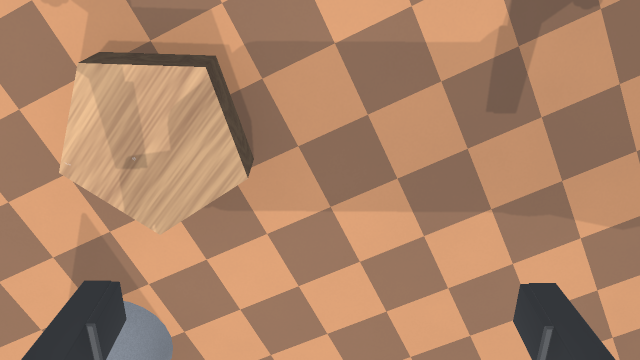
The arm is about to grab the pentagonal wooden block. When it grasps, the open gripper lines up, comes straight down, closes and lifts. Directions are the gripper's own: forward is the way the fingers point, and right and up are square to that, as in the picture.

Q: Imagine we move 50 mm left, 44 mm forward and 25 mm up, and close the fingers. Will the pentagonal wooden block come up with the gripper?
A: Yes
